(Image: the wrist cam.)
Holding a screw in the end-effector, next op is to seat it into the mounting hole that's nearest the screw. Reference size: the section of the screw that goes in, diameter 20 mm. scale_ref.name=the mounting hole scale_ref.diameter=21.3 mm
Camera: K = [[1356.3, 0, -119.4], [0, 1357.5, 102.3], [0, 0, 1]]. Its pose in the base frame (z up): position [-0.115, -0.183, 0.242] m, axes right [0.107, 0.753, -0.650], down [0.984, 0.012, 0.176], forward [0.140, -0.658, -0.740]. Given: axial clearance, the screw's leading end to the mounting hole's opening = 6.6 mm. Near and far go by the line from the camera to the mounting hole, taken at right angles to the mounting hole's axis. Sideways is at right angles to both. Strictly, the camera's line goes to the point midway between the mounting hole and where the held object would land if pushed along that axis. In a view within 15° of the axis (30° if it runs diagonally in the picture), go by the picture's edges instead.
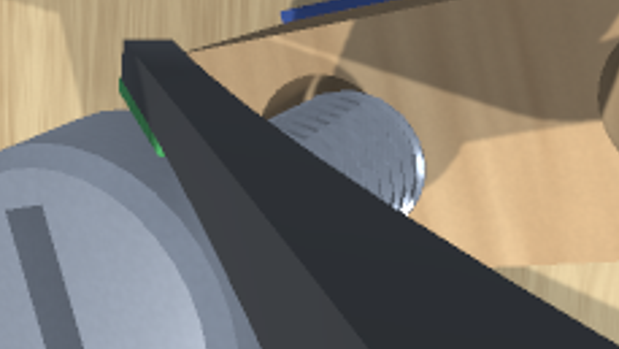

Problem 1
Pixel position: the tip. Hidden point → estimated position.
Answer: [355, 160]
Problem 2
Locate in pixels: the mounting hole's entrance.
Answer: [324, 148]
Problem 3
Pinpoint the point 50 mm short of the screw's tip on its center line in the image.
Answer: [144, 282]
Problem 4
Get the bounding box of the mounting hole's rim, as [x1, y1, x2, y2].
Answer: [258, 74, 396, 221]
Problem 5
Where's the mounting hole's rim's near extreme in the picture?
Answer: [387, 120]
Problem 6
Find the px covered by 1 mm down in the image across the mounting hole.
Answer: 7.2
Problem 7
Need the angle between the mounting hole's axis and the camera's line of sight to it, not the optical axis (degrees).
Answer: 32 deg
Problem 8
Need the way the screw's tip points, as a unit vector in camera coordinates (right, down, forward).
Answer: [0.69, -0.23, 0.68]
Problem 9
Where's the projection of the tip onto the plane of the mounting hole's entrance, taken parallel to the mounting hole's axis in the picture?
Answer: [380, 149]
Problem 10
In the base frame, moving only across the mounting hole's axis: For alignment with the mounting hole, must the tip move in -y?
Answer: yes
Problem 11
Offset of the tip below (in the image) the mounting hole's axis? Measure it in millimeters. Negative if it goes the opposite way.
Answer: 3.1
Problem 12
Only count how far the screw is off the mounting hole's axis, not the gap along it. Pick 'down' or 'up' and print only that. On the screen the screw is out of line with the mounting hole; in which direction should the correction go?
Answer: up
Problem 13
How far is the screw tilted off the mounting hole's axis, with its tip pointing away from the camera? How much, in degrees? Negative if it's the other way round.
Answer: 1
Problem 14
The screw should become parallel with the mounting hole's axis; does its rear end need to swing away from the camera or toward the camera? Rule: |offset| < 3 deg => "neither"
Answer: neither
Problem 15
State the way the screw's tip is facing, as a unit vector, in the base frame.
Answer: [-0.06, 0.07, -1.00]
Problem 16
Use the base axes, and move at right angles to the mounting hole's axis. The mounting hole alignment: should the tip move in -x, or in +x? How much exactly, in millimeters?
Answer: +x, 0.3 mm
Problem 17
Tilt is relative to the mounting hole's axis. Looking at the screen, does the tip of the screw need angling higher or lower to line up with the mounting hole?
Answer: Lower
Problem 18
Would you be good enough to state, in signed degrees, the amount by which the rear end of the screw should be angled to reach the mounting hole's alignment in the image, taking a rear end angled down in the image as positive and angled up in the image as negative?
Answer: -3°
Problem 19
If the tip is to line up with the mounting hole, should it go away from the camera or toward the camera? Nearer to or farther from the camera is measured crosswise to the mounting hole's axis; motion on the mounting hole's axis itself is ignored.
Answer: away
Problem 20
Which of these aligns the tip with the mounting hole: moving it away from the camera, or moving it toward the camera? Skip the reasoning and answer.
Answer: away
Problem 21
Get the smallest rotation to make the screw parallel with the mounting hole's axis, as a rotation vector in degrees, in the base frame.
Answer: [2, -2, 0]
